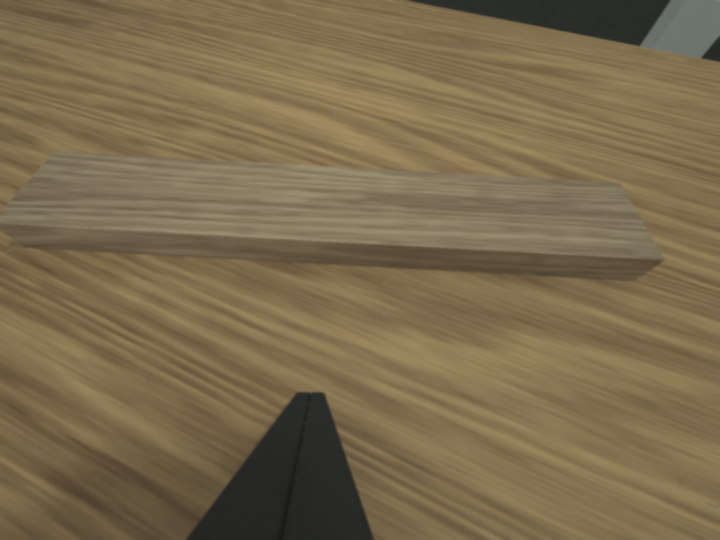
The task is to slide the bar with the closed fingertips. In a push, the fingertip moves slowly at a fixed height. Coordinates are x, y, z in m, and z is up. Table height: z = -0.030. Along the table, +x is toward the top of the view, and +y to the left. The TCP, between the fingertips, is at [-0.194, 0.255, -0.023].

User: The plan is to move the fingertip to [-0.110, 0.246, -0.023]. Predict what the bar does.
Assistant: It slides, and turns counterclockwise by about 15° (seen from above).

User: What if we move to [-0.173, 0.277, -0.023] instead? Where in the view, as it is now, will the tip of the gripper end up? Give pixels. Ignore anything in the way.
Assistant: [244, 327]

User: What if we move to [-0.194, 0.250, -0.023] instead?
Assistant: [332, 405]
